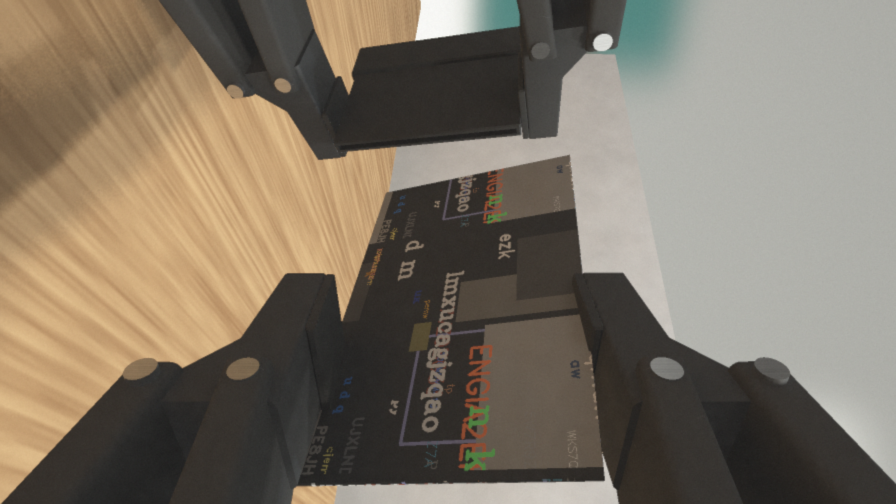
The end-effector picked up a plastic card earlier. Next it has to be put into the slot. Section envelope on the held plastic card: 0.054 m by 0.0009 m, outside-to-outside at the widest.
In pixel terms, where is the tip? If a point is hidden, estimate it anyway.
[473, 175]
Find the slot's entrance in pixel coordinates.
[424, 139]
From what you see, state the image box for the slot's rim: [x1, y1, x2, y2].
[339, 128, 514, 150]
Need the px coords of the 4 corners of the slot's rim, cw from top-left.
[339, 145], [514, 128], [514, 133], [341, 150]
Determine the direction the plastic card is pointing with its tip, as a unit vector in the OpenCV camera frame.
[0.12, -0.68, 0.72]
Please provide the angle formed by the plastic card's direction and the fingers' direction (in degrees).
14°
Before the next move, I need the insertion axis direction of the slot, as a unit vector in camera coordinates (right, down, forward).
[0.08, -0.80, 0.60]
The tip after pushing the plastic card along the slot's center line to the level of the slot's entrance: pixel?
[475, 144]
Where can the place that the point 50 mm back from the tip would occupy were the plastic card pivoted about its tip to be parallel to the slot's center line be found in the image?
[461, 333]
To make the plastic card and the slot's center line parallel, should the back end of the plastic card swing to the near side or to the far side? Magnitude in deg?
far side, 9°
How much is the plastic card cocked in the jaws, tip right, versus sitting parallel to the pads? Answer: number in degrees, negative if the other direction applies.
6
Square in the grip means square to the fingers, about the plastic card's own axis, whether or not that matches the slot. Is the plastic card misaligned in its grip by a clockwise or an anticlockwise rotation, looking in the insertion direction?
Anticlockwise
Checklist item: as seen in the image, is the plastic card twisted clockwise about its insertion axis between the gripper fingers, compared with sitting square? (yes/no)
No
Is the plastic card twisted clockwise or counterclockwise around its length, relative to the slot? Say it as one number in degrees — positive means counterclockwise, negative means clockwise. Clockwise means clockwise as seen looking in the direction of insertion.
8
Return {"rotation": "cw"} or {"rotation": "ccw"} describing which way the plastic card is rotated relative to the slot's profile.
{"rotation": "ccw"}
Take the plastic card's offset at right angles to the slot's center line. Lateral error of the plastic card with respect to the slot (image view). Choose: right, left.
Right
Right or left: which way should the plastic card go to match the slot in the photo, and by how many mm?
Left, 15.3 mm
